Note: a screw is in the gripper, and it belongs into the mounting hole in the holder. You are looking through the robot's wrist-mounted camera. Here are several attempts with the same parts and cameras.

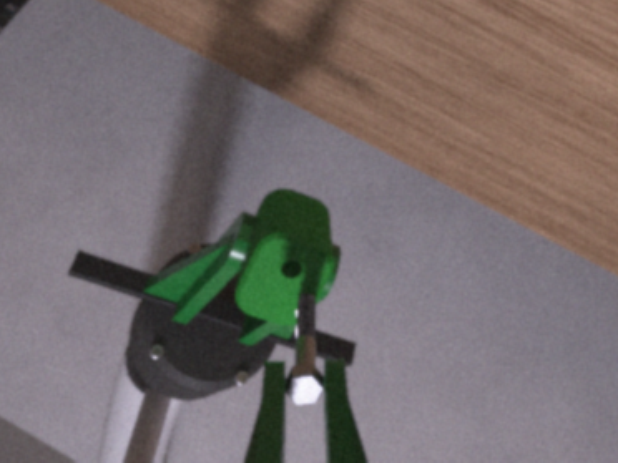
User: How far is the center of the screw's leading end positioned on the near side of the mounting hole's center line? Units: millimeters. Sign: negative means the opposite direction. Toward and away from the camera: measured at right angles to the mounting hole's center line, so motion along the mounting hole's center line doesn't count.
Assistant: -9.4
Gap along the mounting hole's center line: 0.6 mm

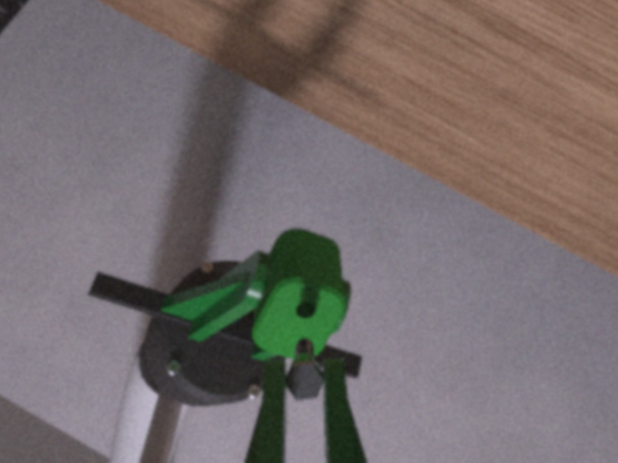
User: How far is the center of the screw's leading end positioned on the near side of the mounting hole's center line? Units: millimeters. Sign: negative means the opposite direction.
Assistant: -3.7
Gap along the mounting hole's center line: 9.5 mm

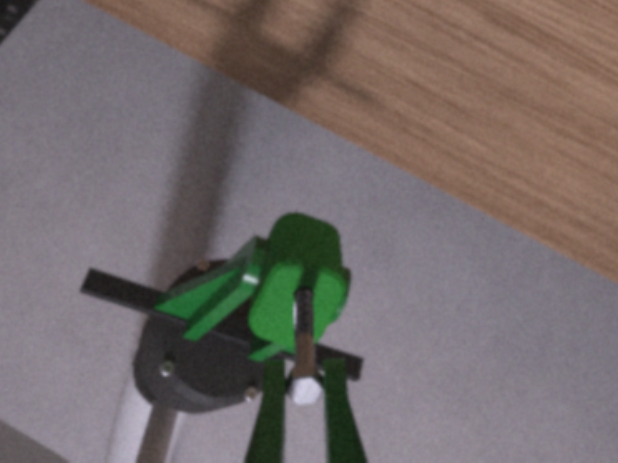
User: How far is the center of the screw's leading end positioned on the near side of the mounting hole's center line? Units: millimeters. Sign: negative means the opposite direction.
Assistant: 0.0
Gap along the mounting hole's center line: 0.9 mm

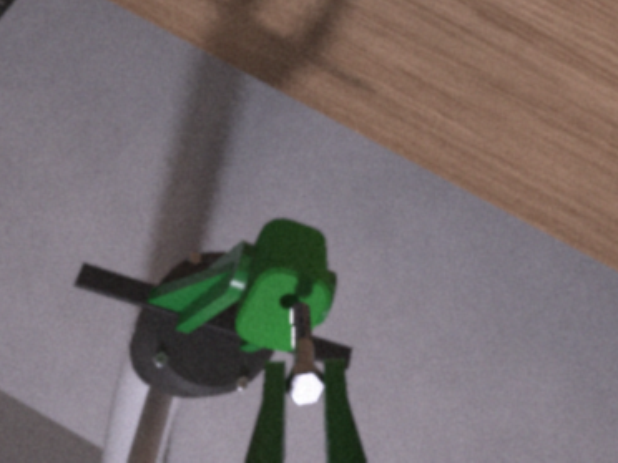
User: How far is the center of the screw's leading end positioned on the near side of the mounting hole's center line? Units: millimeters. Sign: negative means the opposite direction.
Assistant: 1.0
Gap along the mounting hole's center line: 4.2 mm

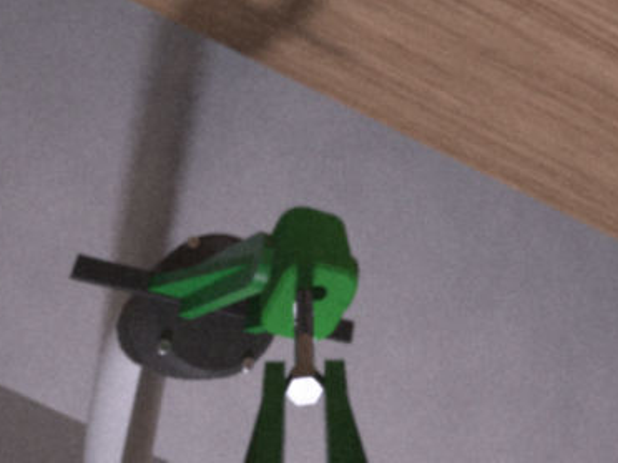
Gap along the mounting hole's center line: 0.5 mm

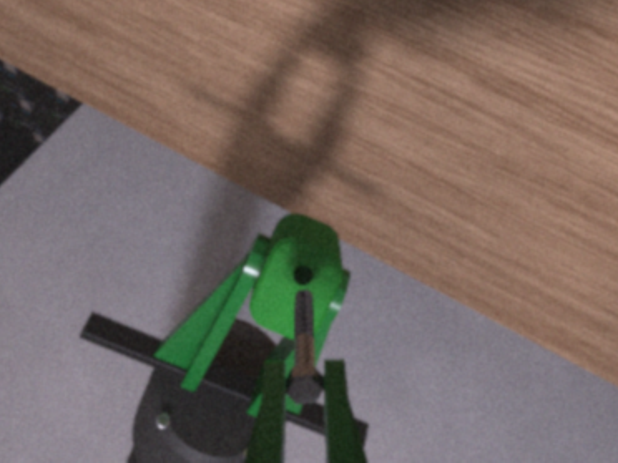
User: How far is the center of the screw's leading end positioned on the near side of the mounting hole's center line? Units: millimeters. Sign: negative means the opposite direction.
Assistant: -2.9
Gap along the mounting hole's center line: 7.1 mm

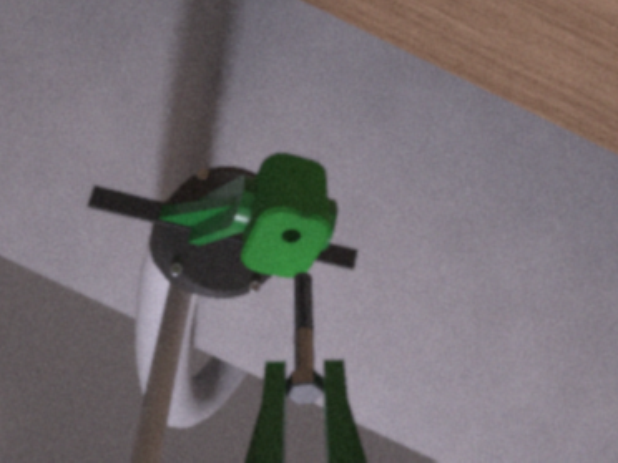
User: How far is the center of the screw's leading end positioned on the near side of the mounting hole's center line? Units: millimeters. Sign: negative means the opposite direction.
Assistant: 1.3
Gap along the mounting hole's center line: 15.6 mm

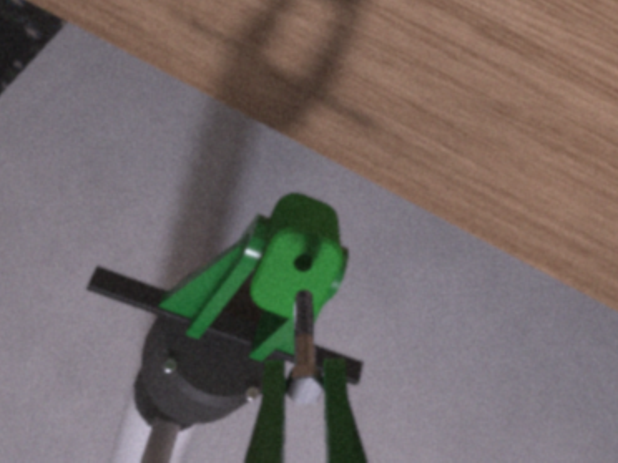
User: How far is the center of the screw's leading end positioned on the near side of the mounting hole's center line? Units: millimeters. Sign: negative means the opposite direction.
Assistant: -3.2
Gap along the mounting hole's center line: 11.3 mm
